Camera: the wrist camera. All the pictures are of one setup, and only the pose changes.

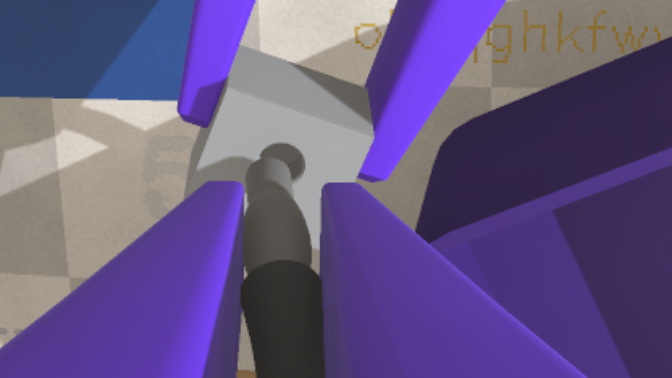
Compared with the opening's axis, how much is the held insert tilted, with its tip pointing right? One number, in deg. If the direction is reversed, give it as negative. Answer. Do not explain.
-5
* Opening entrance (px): [280, 165]

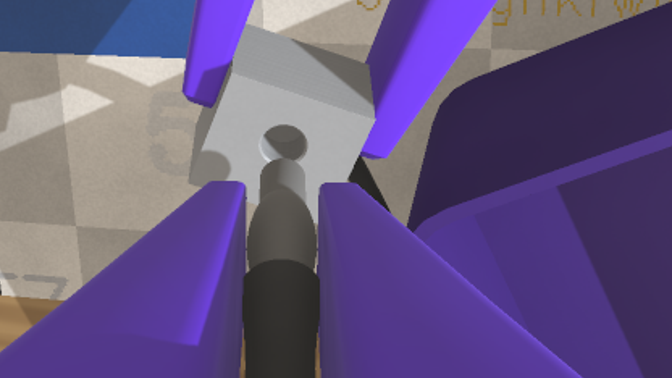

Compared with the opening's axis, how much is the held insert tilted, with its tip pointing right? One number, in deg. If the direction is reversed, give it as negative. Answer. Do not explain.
0
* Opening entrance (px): [283, 145]

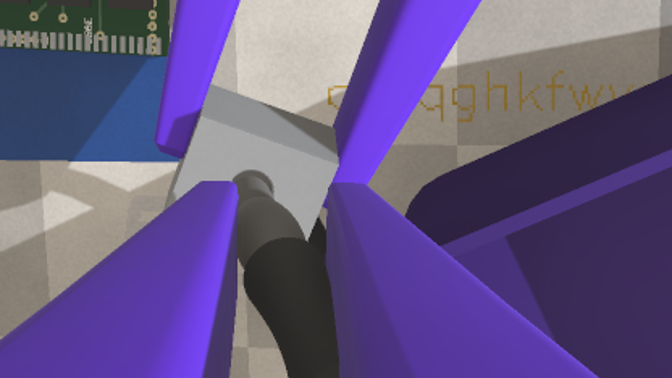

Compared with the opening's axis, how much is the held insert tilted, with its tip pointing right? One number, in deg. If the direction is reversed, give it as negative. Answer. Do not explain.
-12
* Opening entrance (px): [250, 191]

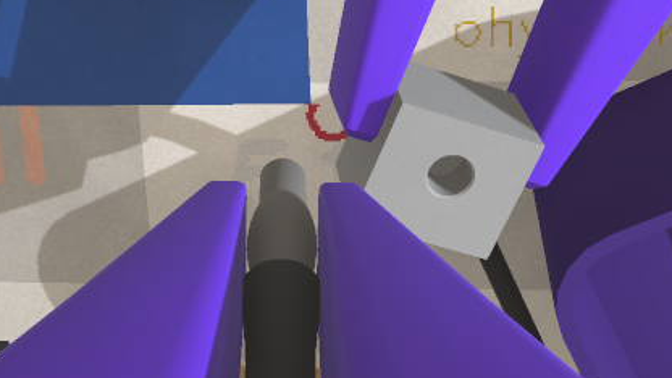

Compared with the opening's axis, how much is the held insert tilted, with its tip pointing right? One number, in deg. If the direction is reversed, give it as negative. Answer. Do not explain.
6
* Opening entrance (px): [450, 176]

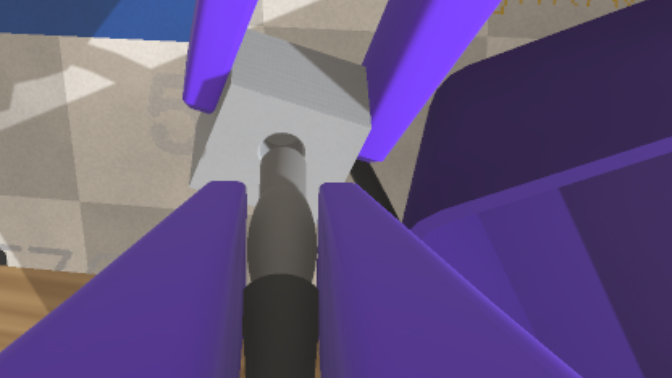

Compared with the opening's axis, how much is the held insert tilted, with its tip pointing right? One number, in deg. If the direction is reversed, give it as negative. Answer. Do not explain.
0
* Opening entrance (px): [281, 152]

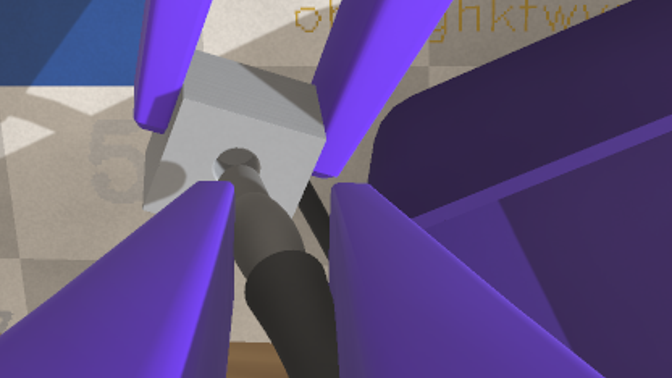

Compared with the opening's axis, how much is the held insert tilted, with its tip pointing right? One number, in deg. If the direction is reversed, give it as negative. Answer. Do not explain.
-11
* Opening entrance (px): [236, 168]

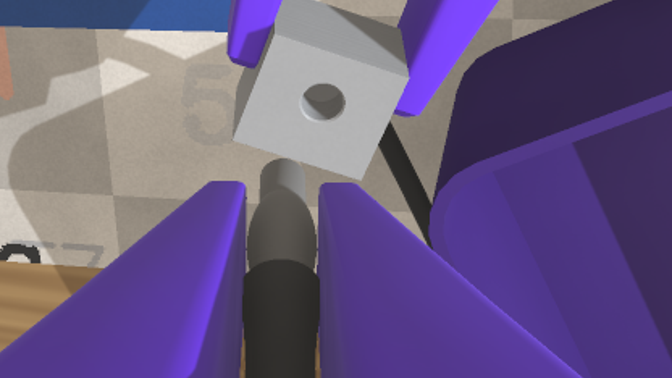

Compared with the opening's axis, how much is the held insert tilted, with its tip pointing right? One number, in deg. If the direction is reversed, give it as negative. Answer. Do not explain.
0
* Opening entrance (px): [322, 103]

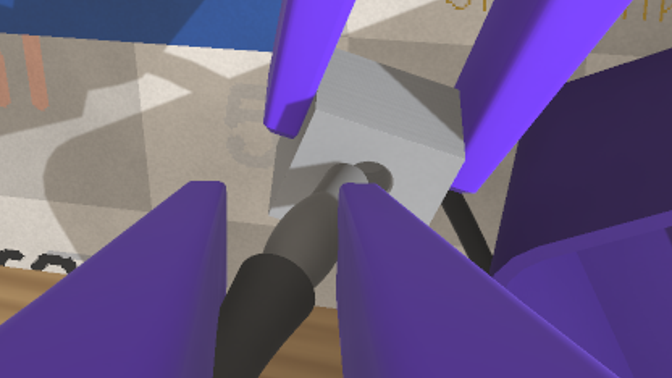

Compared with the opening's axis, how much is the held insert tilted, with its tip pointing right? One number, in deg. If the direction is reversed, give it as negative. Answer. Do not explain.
18
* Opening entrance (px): [367, 181]
